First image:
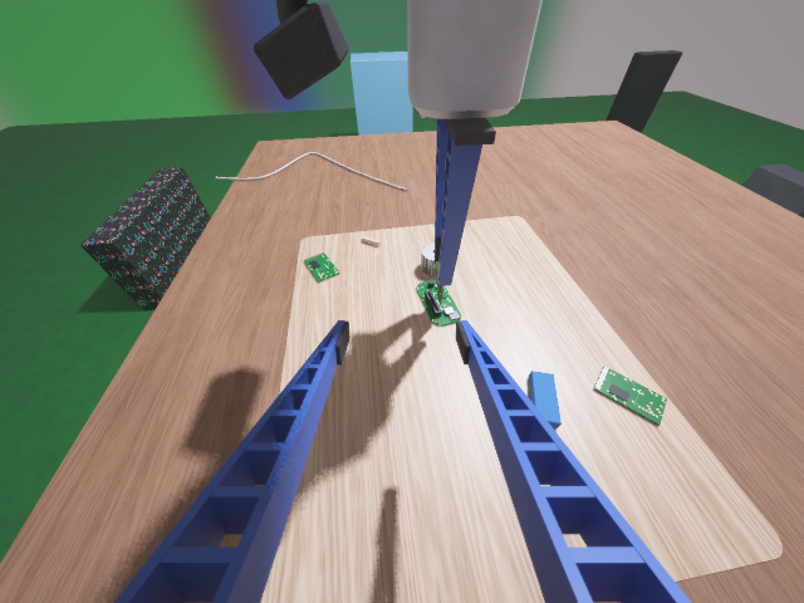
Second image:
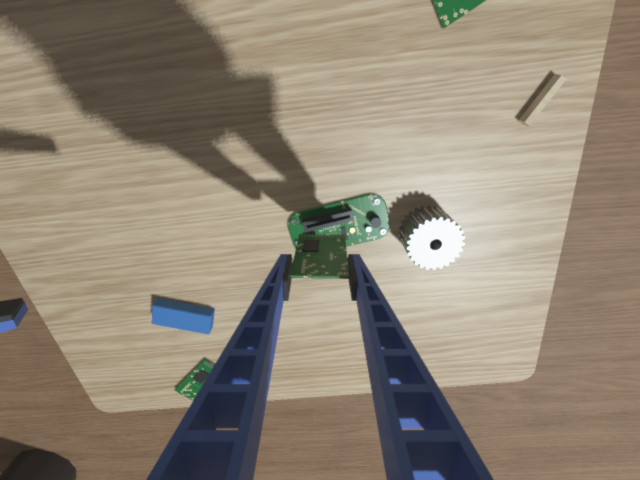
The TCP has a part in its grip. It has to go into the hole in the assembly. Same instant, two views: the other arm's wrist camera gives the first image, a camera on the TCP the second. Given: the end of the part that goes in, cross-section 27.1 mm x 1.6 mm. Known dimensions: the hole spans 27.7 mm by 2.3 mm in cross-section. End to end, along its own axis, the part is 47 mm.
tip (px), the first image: (438, 295)
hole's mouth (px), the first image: (433, 301)
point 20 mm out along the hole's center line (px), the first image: (434, 286)
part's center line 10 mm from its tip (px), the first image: (439, 288)
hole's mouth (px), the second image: (328, 221)
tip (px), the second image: (322, 235)
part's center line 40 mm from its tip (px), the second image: (319, 269)
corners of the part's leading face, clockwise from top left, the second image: (299, 233), (345, 234), (344, 237), (299, 236)
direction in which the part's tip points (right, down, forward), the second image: [0.03, -0.42, 0.91]
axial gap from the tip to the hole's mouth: 11.6 mm
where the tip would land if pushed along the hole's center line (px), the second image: (322, 228)
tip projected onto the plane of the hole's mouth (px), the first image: (437, 303)
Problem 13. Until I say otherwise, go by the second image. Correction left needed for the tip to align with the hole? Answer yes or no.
no
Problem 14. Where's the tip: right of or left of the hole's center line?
left
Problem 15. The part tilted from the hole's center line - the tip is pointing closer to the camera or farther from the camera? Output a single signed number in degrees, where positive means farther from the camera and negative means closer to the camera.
0
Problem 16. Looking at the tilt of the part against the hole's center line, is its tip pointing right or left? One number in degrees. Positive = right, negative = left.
1
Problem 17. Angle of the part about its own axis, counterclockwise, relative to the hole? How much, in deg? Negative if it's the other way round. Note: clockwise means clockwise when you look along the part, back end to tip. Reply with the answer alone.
-15
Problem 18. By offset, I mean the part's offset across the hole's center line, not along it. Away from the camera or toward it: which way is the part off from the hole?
away
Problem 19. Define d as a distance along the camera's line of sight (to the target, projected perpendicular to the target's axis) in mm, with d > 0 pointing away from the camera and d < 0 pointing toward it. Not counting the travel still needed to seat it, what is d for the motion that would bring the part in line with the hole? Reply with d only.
-4.1
